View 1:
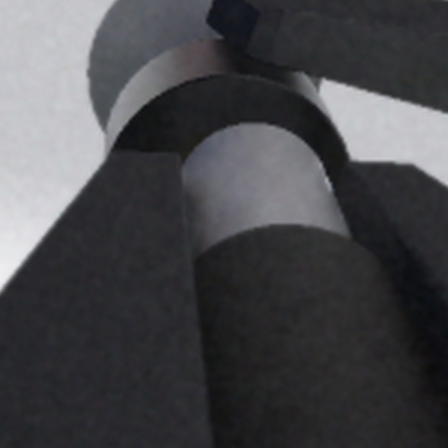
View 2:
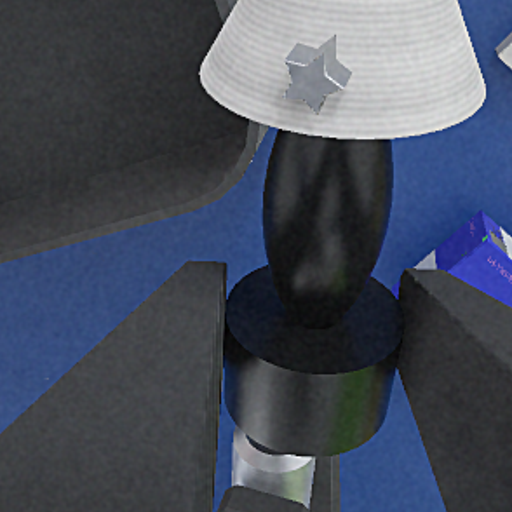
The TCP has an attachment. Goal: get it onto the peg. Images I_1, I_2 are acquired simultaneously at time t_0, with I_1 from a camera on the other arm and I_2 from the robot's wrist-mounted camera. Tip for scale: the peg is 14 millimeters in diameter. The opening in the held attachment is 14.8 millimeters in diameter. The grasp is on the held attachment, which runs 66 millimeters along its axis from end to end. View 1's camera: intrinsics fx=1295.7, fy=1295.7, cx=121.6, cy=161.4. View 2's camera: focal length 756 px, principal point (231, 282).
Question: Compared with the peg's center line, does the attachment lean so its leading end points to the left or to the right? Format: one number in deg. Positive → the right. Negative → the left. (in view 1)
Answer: 0.5
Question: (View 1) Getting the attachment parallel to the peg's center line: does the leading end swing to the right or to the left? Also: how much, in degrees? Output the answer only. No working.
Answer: left, 0.5°
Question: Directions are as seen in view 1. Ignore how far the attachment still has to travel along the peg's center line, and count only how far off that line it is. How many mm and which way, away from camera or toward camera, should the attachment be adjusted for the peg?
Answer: 3.5 mm toward the camera.
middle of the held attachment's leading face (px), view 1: (228, 199)
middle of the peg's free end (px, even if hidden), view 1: (250, 190)
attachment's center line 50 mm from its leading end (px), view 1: (204, 79)
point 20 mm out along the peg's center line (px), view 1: (237, 131)
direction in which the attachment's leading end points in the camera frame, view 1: [-0.01, 0.30, -0.95]
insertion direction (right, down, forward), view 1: [-0.02, 0.30, -0.95]
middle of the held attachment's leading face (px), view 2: (305, 393)
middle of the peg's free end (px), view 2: (275, 430)
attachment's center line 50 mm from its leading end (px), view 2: (338, 91)
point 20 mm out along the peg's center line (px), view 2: (283, 340)
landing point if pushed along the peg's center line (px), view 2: (301, 430)
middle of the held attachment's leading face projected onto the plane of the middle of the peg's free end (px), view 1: (233, 229)
